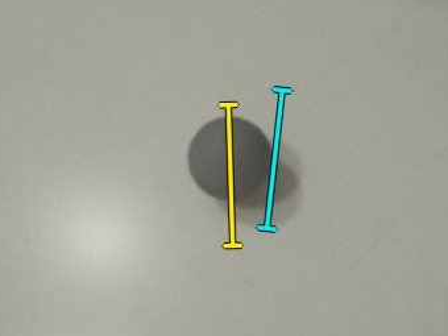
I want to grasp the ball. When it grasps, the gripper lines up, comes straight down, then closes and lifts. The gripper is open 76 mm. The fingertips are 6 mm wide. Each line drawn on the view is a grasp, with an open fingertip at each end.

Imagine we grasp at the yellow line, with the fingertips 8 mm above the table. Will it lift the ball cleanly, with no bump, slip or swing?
Yes.
